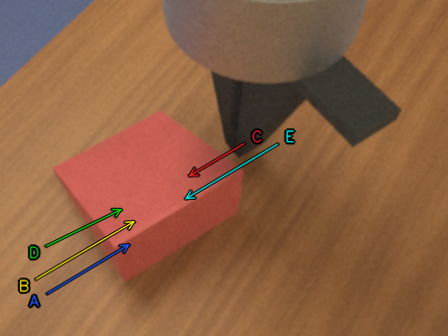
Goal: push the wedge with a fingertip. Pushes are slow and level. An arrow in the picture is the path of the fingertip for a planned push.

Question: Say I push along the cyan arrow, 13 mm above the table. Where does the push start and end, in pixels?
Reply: From (277, 144) to (186, 198)

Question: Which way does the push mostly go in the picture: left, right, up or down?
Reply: left

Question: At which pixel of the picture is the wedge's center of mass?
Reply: (153, 192)

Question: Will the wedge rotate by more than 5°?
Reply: Yes
